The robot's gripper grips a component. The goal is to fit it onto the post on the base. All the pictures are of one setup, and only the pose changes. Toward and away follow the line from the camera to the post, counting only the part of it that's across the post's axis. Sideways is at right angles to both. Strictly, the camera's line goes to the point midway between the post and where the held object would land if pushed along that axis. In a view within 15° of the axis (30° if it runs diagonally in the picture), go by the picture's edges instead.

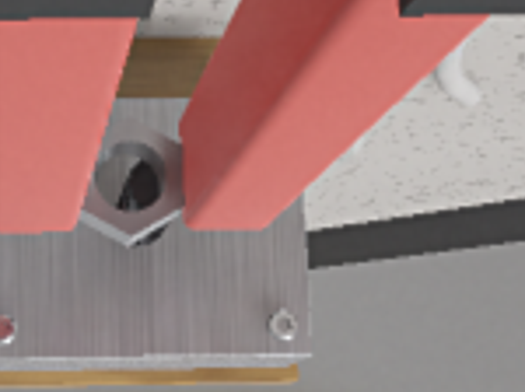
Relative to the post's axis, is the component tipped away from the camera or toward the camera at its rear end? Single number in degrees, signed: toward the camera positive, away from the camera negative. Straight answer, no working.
3
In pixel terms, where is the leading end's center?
[125, 188]
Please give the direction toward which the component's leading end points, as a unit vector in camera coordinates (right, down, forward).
[-0.01, 0.09, 1.00]

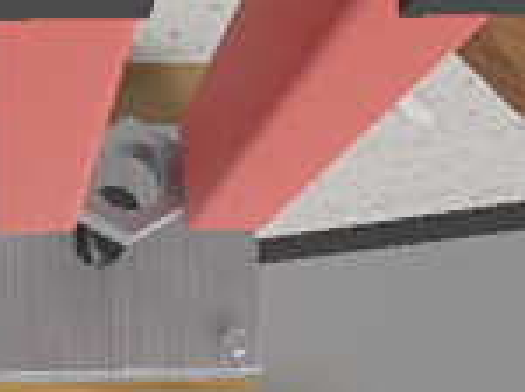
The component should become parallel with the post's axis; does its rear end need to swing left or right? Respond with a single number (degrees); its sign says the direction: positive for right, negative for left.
0
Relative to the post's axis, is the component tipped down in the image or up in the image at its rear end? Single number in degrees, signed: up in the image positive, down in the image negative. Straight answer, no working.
0
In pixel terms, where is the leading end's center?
[124, 189]
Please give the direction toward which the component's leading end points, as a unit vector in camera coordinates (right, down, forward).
[-0.03, 0.13, 0.99]

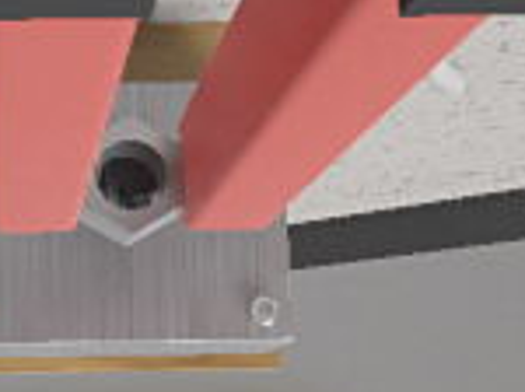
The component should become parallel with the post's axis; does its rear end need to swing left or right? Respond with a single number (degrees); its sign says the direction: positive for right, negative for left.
0
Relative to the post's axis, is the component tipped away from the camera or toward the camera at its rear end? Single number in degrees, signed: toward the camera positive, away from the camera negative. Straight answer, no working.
-1
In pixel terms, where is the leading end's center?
[124, 189]
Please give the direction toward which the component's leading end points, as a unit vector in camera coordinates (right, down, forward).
[-0.03, 0.15, 0.99]

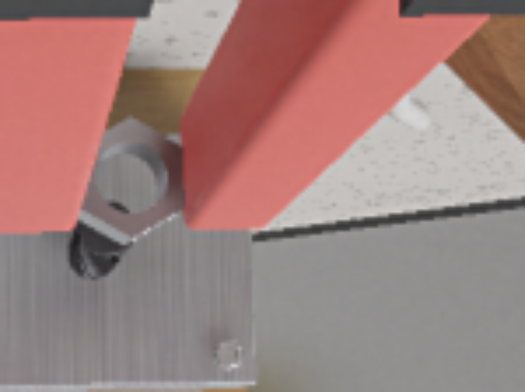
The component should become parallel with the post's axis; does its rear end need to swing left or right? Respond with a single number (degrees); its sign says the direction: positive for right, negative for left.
-2
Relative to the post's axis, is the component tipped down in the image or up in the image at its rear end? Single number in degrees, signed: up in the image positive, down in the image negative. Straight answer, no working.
-3
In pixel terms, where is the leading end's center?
[122, 187]
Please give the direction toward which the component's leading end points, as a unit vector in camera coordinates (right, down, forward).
[-0.07, 0.05, 1.00]

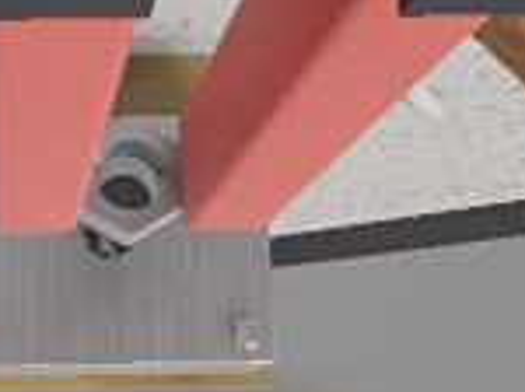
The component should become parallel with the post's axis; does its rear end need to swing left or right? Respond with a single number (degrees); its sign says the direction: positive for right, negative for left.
0
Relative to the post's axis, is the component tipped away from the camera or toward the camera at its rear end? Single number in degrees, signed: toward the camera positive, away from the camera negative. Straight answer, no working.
0
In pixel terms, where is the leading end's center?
[124, 189]
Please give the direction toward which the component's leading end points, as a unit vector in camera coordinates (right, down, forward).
[-0.02, 0.14, 0.99]

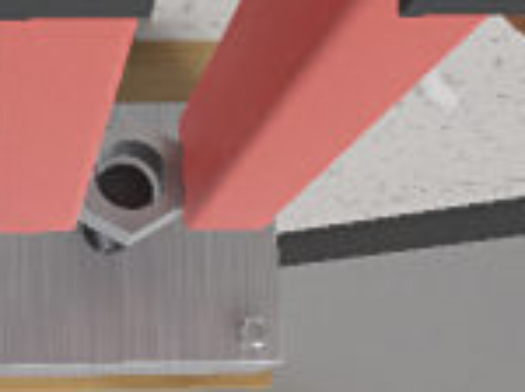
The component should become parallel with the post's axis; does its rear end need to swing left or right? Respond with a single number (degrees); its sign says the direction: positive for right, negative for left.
0
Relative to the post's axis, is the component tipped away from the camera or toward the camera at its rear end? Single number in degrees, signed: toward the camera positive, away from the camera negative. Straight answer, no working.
0
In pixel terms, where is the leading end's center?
[124, 189]
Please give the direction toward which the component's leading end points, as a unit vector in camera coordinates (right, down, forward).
[-0.02, 0.14, 0.99]

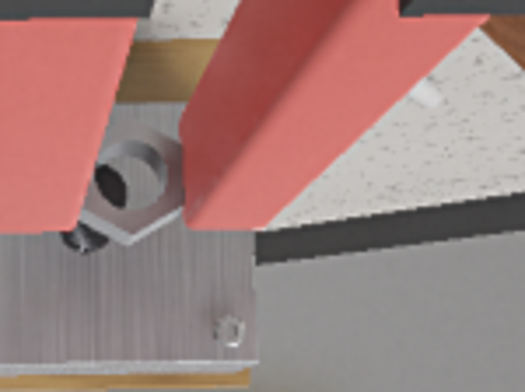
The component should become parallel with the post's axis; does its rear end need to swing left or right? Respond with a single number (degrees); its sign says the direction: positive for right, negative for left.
0
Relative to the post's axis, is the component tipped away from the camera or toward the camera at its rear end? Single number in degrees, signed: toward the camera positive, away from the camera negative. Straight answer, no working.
1
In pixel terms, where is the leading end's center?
[124, 189]
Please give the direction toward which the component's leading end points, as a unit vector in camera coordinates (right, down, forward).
[-0.01, 0.12, 0.99]

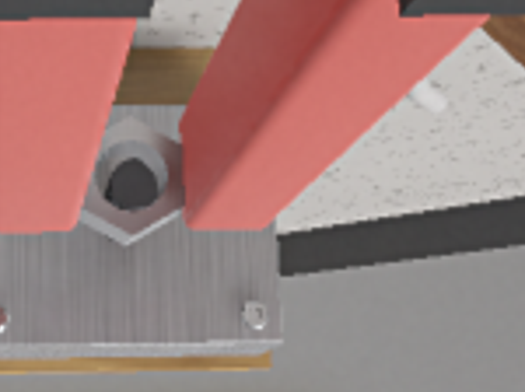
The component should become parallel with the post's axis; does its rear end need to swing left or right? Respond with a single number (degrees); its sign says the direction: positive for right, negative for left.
-2
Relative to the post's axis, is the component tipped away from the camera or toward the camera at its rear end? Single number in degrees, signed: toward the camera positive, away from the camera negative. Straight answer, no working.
2
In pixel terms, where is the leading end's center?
[123, 188]
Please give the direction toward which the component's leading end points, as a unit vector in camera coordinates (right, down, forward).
[-0.04, 0.10, 0.99]
